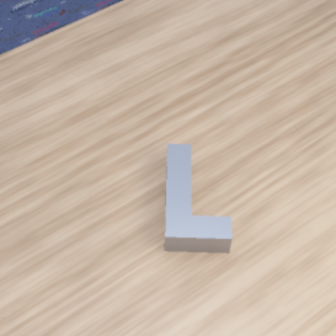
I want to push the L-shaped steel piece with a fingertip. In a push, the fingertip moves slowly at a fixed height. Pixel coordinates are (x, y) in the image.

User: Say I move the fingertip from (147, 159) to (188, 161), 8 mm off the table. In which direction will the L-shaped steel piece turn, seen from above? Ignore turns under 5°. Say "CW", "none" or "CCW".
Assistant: CW
